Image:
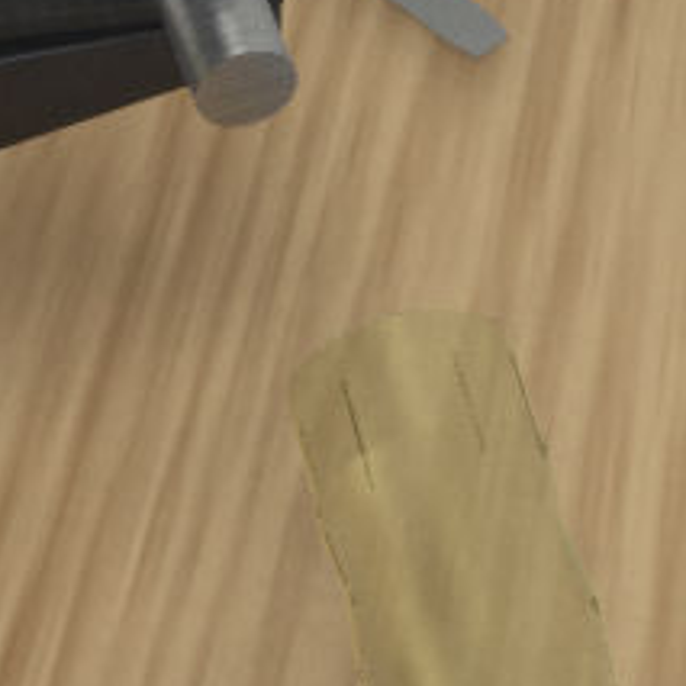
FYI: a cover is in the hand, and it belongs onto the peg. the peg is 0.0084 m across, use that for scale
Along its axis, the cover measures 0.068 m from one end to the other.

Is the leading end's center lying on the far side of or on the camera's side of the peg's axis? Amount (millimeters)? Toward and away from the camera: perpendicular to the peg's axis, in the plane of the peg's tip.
far side, 2.3 mm

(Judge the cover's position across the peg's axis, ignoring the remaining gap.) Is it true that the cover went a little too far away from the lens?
Yes

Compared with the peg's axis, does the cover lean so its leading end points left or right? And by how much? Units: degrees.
right, 5.3°

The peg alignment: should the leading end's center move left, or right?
left

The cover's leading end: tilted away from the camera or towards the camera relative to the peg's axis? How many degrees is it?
0.0°

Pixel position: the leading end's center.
(399, 371)

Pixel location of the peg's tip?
(246, 90)

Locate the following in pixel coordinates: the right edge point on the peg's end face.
(296, 70)

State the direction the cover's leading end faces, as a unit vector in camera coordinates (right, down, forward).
[-0.28, -0.90, 0.33]

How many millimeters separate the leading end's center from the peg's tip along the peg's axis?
27.1 mm

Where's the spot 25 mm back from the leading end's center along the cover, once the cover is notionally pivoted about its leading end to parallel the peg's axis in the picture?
(521, 665)

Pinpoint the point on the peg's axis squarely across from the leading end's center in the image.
(361, 371)

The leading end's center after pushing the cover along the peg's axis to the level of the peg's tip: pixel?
(284, 95)
